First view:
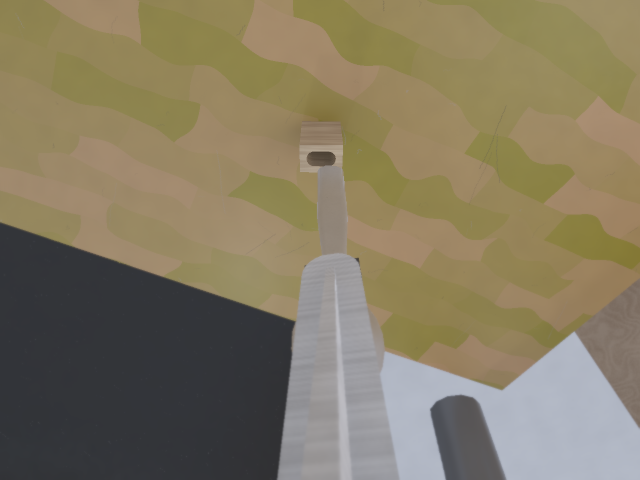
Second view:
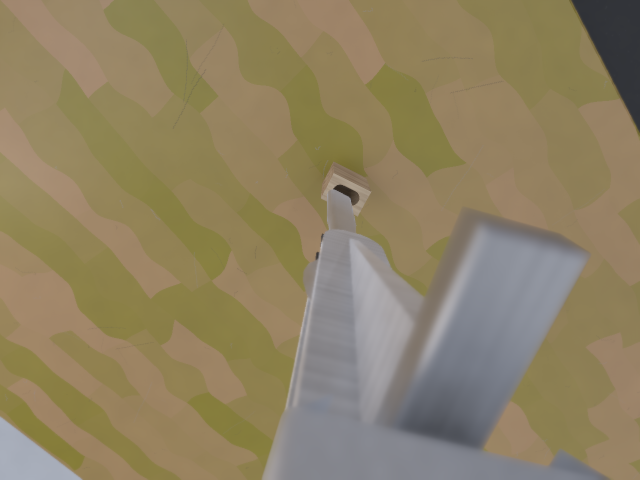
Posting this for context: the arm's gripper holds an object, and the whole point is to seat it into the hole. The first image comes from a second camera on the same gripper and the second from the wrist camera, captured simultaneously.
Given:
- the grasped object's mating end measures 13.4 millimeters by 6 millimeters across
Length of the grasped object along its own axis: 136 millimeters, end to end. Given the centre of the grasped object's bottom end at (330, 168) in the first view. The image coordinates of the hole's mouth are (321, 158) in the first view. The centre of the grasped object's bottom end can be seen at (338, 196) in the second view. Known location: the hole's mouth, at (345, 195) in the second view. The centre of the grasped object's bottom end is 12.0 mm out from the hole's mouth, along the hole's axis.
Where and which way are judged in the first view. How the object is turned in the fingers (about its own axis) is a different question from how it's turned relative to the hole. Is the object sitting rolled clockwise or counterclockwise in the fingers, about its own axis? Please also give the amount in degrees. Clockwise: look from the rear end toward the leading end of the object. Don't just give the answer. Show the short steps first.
Across its leading end, its midline runs from (322, 168) to (337, 168)
Square in the fingers, that would run from (322, 170) to (337, 167)
So it's rolled about 12° clockwise
=> 12 deg clockwise
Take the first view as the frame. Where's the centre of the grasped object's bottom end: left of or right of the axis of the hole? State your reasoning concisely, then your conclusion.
Leading end at (330, 168), hole at (321, 158)
Gap along the axis ≈ 12.0 mm
Pushed straight in, it lands at (329, 159)
Its miss has a component of 8.7 px right
Scale that way ≈ 1.81 px/mm
Offset = 8.7 / 1.81 = 4.8 mm
=> Right
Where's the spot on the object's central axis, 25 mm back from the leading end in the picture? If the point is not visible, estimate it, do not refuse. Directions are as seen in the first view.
(331, 192)
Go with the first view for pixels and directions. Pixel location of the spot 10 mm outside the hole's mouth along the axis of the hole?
(321, 166)
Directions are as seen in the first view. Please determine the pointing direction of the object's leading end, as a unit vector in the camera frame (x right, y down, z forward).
[0.00, -0.59, 0.81]
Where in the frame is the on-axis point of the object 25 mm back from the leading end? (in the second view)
(340, 208)
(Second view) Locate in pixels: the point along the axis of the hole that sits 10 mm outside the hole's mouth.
(346, 199)
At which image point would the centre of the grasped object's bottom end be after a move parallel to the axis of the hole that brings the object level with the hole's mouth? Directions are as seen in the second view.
(338, 191)
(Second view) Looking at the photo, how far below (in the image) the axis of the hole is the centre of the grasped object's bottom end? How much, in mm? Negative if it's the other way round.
-2.3
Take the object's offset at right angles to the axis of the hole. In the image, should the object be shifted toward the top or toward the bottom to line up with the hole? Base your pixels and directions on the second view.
Toward the bottom
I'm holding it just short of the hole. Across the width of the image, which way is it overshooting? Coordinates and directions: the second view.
To the left.
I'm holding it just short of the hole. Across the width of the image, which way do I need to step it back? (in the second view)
To the right.
